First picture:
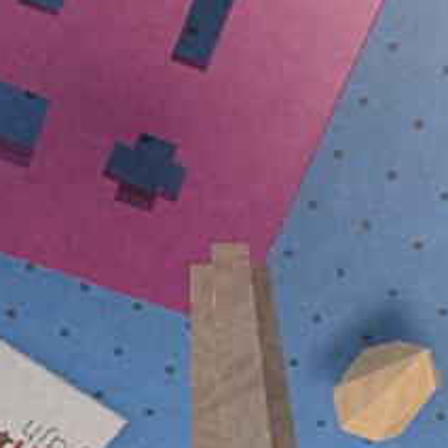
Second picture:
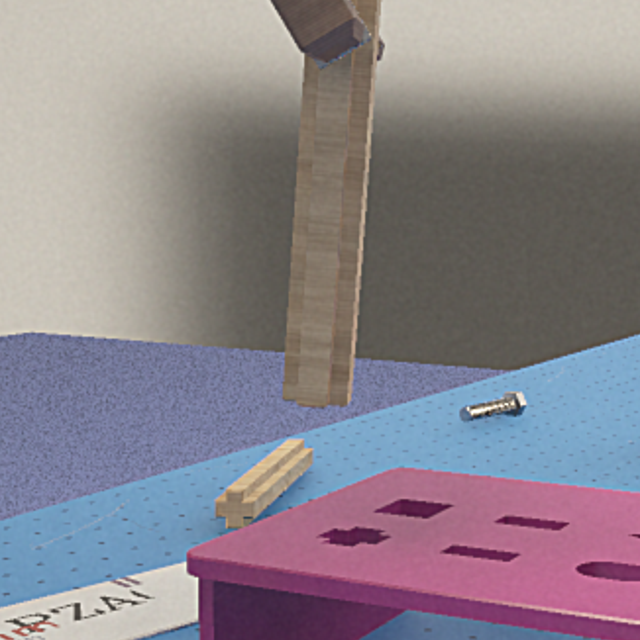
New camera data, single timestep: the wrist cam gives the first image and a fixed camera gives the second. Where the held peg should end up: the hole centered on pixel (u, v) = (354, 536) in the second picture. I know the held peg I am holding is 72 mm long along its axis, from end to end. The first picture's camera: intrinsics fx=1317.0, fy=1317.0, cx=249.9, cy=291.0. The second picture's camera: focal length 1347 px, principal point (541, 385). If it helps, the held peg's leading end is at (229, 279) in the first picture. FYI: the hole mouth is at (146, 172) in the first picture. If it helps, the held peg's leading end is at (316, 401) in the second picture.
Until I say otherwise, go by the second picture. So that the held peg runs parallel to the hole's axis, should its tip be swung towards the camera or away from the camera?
towards
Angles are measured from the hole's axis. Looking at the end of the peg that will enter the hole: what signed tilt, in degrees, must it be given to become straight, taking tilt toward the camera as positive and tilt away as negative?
2°
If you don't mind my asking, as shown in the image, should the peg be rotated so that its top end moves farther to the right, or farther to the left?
Its top end should move 4° farther to the left.
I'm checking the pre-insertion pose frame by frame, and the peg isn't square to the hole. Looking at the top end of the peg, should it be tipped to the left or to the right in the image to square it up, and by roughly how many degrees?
To the left, about 4°
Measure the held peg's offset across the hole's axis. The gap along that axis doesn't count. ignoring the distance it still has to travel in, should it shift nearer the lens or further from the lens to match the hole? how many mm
further from the lens, 11.8 mm
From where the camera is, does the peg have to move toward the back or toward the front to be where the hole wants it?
back
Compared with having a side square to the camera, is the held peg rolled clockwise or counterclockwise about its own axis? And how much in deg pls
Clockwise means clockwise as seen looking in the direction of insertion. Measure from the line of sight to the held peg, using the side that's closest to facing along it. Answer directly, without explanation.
clockwise, 9°
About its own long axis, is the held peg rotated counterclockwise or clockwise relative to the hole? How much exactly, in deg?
counterclockwise, 22°
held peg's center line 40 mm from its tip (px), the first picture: (241, 427)
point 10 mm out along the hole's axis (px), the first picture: (142, 200)
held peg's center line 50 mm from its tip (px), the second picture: (338, 93)
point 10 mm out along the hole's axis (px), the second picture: (354, 481)
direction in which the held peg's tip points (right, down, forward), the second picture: [-0.10, 0.98, 0.18]
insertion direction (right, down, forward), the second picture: [-0.02, 0.99, 0.15]
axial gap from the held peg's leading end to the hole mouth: 26.2 mm
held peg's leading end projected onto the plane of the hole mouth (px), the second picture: (318, 555)
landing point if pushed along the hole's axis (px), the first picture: (229, 197)
